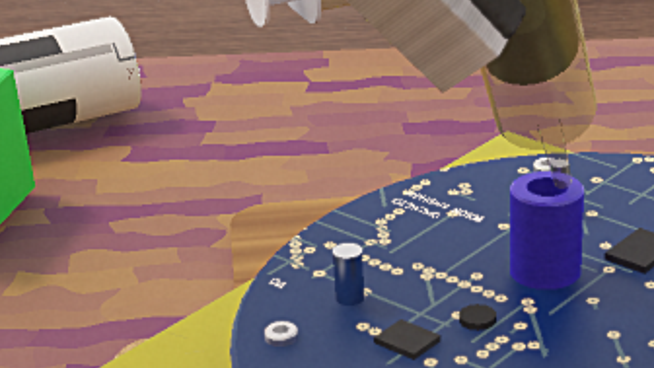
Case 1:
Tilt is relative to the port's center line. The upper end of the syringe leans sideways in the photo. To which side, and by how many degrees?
Left, 10°
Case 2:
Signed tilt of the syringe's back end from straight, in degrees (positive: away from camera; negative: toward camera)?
-25°
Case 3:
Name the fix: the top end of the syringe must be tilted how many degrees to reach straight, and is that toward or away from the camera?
25 degrees away from the camera
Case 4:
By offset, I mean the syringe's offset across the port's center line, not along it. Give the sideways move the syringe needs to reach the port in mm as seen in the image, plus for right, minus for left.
-2.4 mm
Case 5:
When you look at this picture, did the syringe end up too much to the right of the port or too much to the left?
right
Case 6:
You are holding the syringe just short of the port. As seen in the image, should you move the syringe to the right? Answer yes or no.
No
